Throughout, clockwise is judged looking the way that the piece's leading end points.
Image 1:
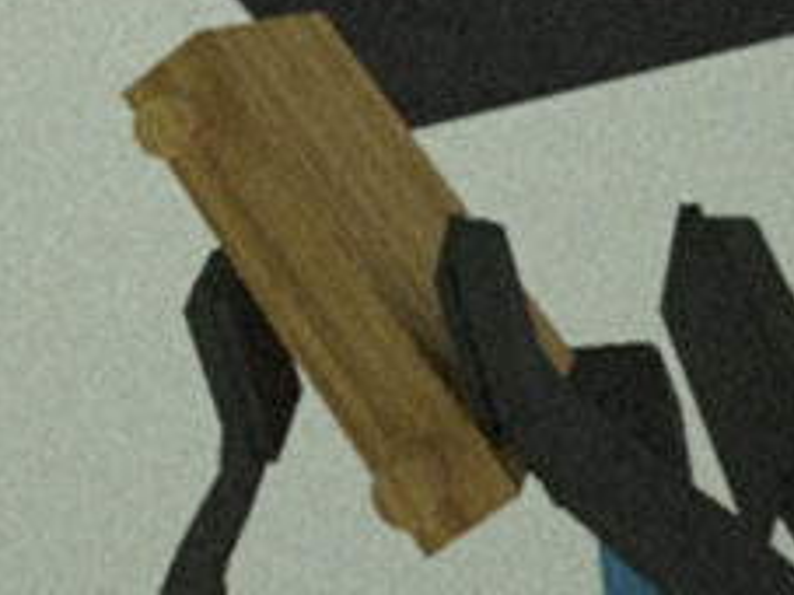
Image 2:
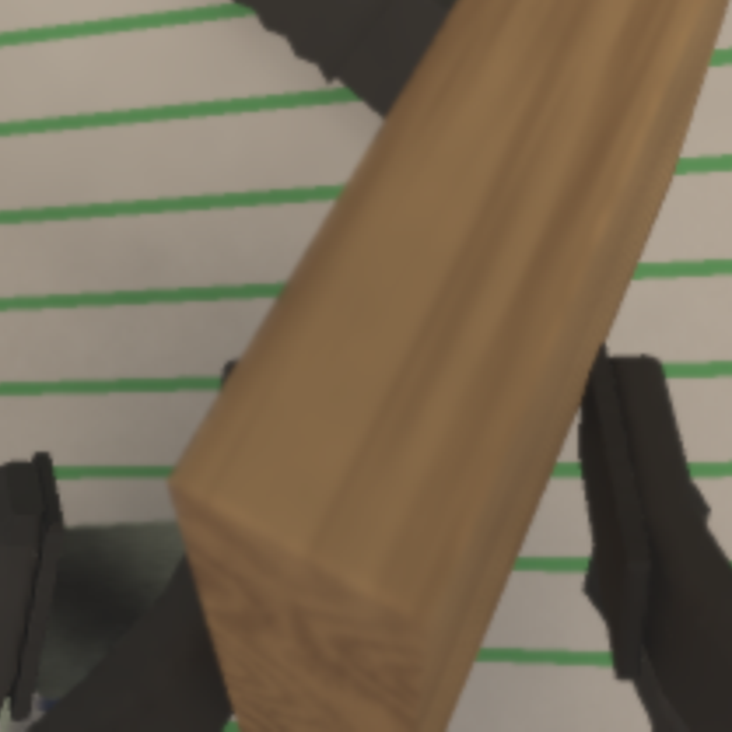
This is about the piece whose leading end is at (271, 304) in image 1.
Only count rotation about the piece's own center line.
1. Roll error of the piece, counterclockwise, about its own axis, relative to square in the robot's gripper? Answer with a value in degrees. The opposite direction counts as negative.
-27
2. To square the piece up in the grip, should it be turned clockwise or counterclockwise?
Counterclockwise
